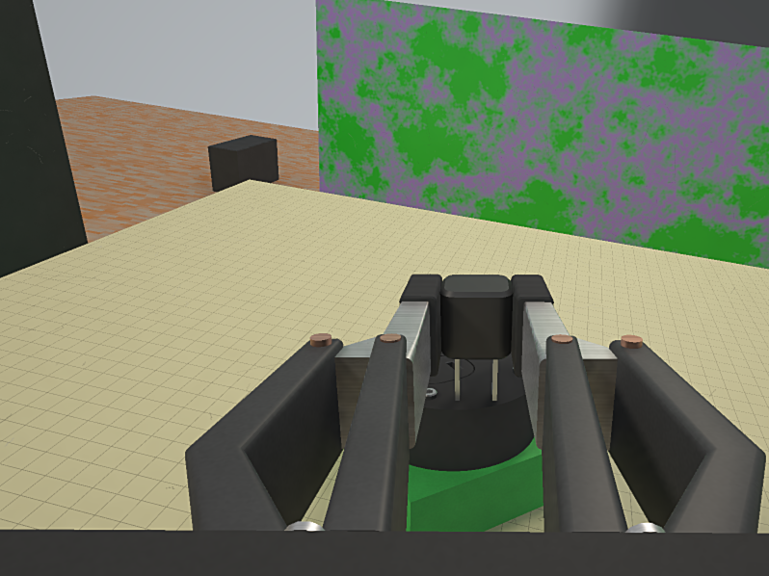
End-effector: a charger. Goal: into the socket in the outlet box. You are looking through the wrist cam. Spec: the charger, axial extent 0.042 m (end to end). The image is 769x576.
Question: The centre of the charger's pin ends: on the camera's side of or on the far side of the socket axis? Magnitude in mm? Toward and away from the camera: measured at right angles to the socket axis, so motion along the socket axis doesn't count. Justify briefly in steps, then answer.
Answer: Leading end at (476, 396), socket at (439, 368)
Gap along the axis ≈ 0.5 mm
Pushed straight in, it lands at (476, 397)
Its miss has a component of 28.4 px towards the camera
Scale that way ≈ 1.27 px/mm
Offset = 28.4 / 1.27 = 22.4 mm
=> 22.4 mm to the camera's side
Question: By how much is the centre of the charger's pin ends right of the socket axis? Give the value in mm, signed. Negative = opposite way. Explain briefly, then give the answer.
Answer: Leading end at (476, 396), socket at (439, 368)
Gap along the axis ≈ 0.5 mm
Pushed straight in, it lands at (476, 397)
Its miss has a component of 36.6 px right
Scale that way ≈ 2.74 px/mm
Offset = 36.6 / 2.74 = 13.4 mm
=> +13.4
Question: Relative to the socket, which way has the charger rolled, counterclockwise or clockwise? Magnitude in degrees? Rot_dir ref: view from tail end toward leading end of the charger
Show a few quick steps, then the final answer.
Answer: Across its leading end, its midline runs from (455, 396) to (496, 396)
Matched to the socket, that would run from (458, 402) to (493, 390)
So it's rolled about 32° clockwise
=> 32° clockwise
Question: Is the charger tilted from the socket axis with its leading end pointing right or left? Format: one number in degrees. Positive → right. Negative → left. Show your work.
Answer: Leading end at (476, 396)
30 mm back along its center line: (476, 317)
If it were straight, that would be at (478, 315)
The difference has a component of 2.3 px left
At about 3.06 px/mm, that's 2.3 / 3.06 = 0.8 mm
Its tail end leans asin(0.8 / 30) = 2° that way, so its leading end points right
=> +2
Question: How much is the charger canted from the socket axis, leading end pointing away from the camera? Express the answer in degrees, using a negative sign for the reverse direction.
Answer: +3
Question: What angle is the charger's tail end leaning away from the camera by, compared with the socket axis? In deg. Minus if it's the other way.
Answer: -3
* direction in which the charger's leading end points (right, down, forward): [0.00, 0.92, 0.39]
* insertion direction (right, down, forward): [-0.03, 0.94, 0.33]
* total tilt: 4°
